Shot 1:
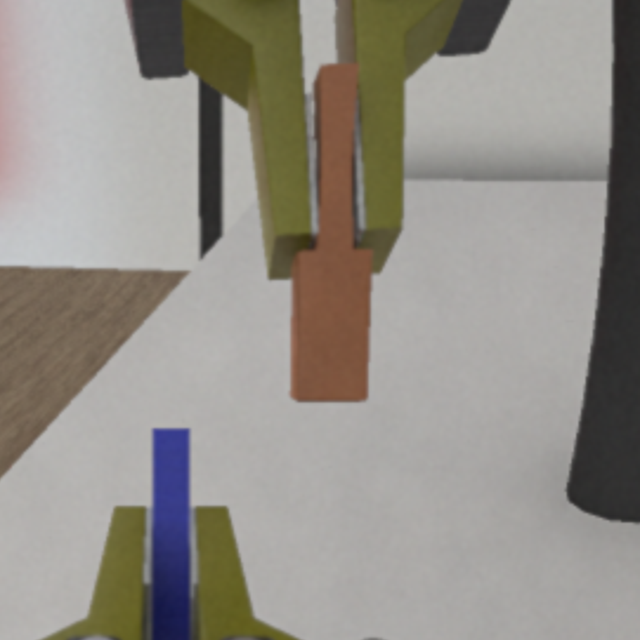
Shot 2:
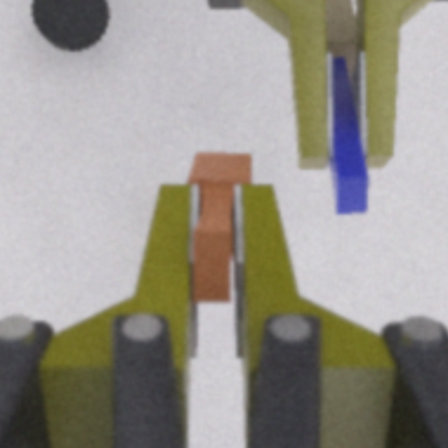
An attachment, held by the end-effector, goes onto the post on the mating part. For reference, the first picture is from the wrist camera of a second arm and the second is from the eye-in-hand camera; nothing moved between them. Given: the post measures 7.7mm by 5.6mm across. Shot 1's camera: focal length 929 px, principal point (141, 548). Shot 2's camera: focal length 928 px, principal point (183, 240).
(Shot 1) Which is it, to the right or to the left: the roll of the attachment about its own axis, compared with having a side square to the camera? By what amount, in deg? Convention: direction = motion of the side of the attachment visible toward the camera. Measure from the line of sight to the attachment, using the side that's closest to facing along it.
7° right
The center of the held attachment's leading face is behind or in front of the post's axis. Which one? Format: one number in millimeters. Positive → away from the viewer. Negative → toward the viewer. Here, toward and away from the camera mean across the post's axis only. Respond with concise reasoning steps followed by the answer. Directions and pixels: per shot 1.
Shot 1: leading end at (327, 399), post at (170, 432)
Shot 2: leading end at (222, 186), post at (352, 196)
Let g be the gap along the axis, d the offset away from shot 1's camera, and s the offset to the right in shot 1
s ≈ 23.7 mm
In shot 1 it looks 4.9 mm out along the axis: 0.98 g - 0.19 d + 0.02 s = 4.9
In shot 2 it looks -5.6 mm out along the axis: 0.51 g + 0.83 d - 0.22 s = -5.6
Solving: g = 4.0 mm, d = -2.9 mm
So: -2.9
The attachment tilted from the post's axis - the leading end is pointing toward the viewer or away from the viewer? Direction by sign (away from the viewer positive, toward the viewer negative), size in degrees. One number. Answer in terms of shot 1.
16
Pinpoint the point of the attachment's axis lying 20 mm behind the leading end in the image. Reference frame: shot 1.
(330, 261)
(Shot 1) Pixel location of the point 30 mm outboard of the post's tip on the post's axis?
(171, 245)
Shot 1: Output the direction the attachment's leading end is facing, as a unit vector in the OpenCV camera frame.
[0.02, 0.98, 0.21]
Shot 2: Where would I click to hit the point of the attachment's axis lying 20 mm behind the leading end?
(219, 216)
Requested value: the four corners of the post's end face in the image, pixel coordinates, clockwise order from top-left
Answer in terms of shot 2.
(337, 178), (368, 177), (367, 213), (336, 214)
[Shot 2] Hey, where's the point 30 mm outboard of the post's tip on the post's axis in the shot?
(368, 293)
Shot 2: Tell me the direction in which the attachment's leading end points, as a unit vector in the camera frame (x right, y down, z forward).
[0.07, -0.30, 0.95]
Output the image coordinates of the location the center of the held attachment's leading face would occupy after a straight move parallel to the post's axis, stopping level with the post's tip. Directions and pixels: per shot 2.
(223, 175)
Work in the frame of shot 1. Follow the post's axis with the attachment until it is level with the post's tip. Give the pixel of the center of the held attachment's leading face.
(327, 426)
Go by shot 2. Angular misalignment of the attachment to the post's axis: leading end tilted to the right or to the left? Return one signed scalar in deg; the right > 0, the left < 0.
-1
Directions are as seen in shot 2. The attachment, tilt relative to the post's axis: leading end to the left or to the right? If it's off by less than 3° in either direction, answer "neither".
neither
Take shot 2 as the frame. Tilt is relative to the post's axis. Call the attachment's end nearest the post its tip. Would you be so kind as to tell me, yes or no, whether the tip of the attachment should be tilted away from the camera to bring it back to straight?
No
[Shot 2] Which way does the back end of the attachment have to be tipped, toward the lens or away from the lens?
Away from the lens
